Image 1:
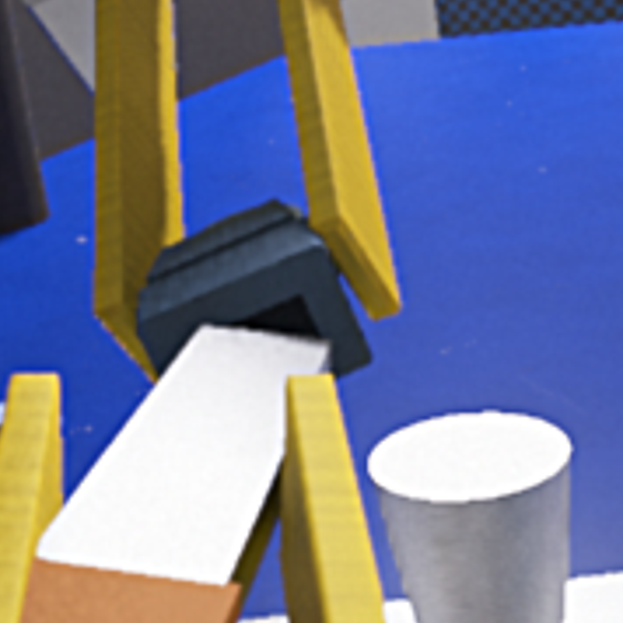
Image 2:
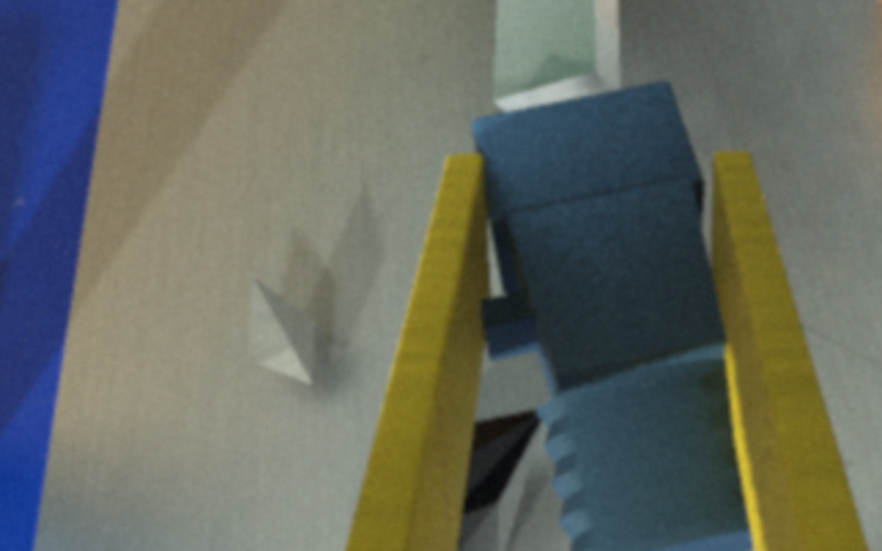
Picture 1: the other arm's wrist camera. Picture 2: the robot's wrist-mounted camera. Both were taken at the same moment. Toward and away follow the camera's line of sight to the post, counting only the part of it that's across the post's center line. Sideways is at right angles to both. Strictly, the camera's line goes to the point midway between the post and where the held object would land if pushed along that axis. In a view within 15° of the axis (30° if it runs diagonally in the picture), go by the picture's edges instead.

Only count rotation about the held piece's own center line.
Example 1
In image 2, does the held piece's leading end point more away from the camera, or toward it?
away
